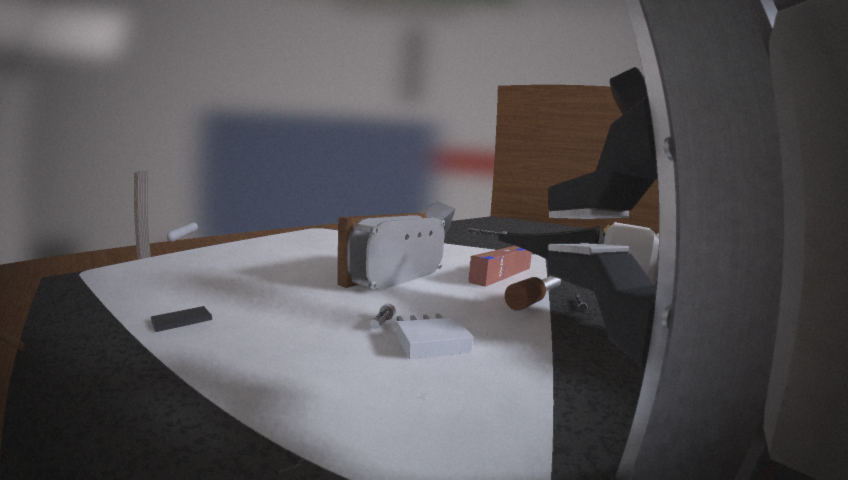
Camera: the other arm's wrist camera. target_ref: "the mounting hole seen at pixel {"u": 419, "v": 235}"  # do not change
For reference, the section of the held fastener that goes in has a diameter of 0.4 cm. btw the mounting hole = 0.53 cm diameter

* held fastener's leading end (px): (468, 230)
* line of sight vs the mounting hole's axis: 55°
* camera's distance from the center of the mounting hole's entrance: 27.7 cm
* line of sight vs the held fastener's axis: 64°
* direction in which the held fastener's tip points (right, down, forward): [-0.82, -0.14, 0.56]
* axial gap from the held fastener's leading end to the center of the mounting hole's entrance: 43.1 mm
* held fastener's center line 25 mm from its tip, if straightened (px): (497, 234)
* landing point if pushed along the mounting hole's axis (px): (423, 223)
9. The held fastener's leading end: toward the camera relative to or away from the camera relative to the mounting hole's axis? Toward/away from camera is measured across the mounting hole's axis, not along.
away
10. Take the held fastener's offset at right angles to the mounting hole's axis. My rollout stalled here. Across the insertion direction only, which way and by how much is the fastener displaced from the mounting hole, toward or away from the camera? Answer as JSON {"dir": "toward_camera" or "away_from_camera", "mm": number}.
{"dir": "away_from_camera", "mm": 2.7}
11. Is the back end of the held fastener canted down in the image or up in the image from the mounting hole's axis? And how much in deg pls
0°
